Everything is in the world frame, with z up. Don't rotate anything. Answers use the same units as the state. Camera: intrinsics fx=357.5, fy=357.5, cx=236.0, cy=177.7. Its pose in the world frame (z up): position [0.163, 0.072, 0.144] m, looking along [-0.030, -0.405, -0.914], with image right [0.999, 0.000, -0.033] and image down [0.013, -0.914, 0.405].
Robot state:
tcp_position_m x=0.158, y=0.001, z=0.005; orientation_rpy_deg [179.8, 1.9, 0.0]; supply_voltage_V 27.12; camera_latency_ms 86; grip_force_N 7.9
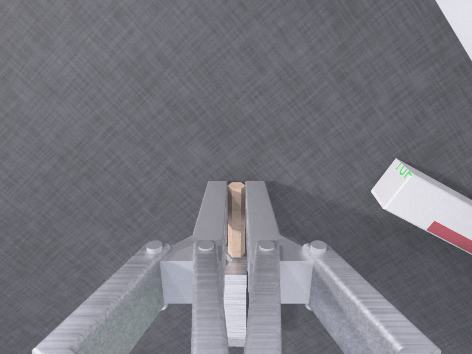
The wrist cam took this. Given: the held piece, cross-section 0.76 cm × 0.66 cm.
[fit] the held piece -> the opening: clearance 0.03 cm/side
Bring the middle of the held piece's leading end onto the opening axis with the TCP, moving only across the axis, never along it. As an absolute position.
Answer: x=0.152, y=0.001, z=0.008
